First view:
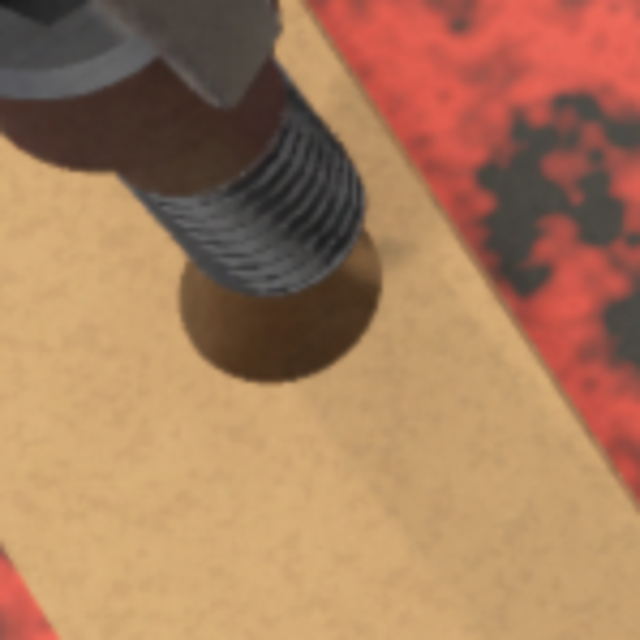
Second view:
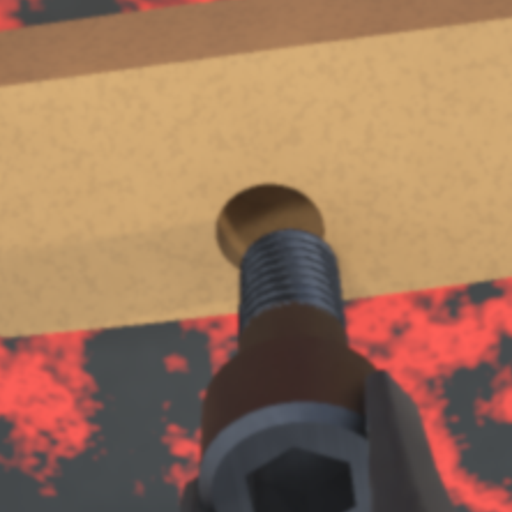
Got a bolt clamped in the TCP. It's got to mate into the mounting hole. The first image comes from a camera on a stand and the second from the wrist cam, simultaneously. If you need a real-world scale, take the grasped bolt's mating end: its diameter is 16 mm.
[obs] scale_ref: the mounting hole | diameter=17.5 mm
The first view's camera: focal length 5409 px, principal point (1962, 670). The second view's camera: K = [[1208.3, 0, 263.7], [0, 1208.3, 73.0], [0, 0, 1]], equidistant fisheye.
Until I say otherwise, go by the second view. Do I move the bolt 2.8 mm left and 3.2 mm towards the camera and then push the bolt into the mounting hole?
Yes. It's already straight, so go ahead.
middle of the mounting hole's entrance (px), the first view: (280, 288)
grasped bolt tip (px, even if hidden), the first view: (278, 215)
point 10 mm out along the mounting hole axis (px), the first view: (242, 243)
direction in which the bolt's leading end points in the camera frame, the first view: [0.04, 0.32, 0.95]
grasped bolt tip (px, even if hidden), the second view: (288, 270)
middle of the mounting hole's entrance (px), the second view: (270, 231)
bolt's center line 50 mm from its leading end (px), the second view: (300, 480)
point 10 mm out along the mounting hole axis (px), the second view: (270, 264)
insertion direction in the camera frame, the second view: [0.00, -0.38, 0.93]
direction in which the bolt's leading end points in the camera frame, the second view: [-0.01, -0.37, 0.93]
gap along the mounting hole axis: 6.5 mm
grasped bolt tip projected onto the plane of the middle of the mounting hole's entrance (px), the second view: (287, 248)
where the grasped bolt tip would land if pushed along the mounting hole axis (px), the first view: (302, 245)
